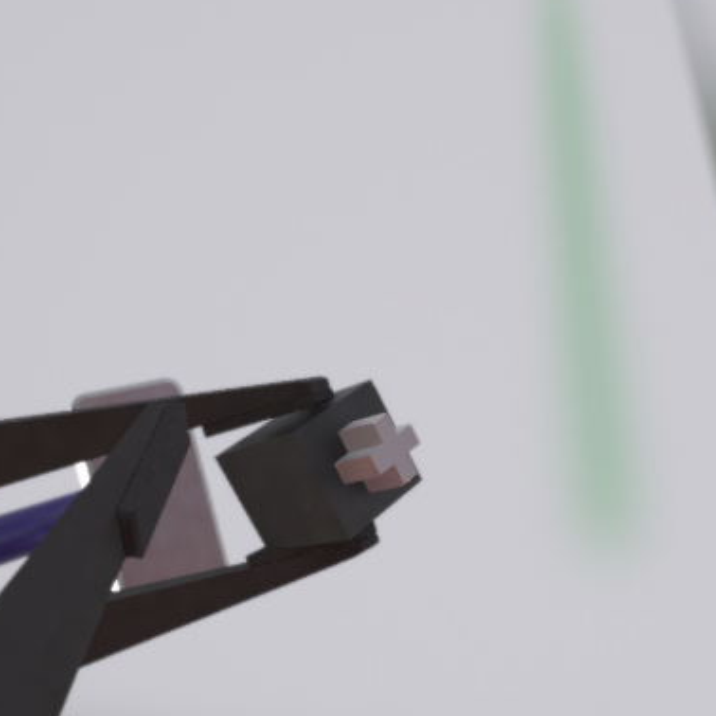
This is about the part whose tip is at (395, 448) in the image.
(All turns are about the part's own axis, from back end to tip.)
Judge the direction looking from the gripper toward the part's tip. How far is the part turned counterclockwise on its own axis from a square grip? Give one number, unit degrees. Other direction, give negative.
-13

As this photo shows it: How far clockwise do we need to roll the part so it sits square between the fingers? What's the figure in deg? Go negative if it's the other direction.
13
